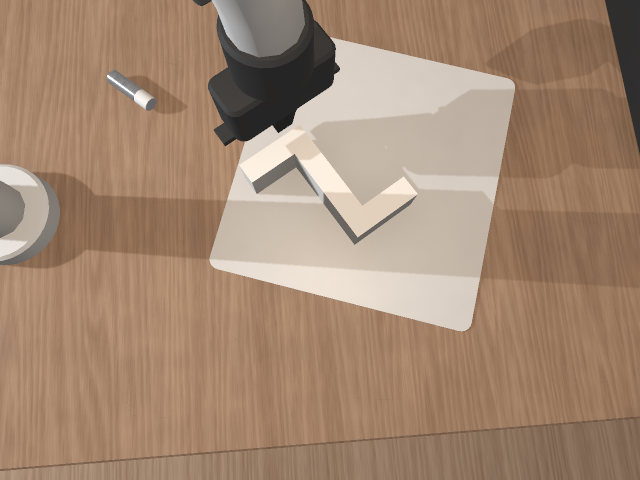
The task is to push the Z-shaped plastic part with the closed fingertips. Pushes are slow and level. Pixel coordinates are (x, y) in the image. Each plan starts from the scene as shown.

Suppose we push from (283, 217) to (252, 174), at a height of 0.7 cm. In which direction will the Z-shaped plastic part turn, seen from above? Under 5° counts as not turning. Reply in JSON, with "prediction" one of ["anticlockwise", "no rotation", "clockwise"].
{"prediction": "clockwise"}

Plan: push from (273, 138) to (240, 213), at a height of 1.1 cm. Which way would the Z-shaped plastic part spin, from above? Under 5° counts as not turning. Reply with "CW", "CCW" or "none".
CCW

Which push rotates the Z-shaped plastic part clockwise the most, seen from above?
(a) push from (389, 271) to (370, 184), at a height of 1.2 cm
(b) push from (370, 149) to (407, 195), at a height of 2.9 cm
(b)

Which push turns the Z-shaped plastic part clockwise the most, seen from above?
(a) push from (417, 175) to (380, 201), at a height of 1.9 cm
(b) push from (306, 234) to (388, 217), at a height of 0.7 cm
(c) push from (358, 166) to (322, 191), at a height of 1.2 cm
(a)

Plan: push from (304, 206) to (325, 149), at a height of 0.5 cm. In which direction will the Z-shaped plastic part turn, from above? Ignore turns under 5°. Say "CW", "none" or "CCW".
CW
